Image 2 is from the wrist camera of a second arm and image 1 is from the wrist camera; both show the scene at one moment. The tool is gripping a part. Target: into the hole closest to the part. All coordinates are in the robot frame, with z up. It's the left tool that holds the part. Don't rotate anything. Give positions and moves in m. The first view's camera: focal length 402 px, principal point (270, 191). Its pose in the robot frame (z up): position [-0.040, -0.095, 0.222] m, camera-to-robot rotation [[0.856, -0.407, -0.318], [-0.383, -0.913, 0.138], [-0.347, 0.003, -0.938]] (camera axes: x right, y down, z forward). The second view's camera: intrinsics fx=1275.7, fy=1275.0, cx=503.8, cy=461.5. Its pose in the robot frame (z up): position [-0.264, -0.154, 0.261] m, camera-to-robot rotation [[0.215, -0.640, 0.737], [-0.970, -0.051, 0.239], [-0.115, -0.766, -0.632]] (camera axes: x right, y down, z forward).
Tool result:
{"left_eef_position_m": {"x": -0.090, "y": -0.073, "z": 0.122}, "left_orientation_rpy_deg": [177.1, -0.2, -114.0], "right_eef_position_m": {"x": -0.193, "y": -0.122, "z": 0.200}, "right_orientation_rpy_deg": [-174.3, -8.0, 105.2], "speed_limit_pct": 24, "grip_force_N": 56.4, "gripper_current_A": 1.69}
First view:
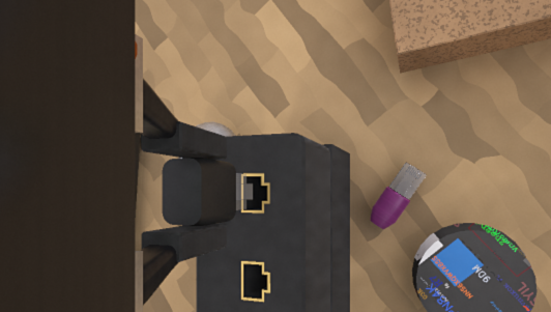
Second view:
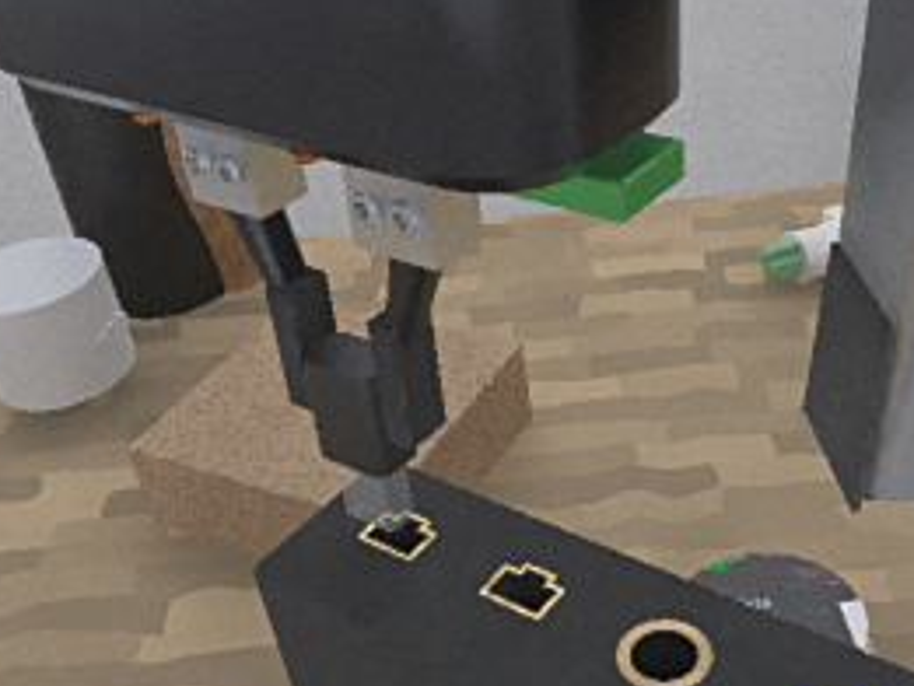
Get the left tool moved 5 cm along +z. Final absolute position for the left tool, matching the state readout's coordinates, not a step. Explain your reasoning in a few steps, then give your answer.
Now at {"x": -0.090, "y": -0.073, "z": 0.122}
Move by {"x": 0.000, "y": 0.000, "z": 0.050}
x: -0.090 + 0.000 = -0.090
y: -0.073 + 0.000 = -0.073
z: 0.122 + 0.050 = 0.172
Final answer: {"x": -0.090, "y": -0.073, "z": 0.172}
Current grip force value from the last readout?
56.4 N
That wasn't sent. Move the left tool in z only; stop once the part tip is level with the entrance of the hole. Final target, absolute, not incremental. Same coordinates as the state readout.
{"x": -0.090, "y": -0.073, "z": 0.115}
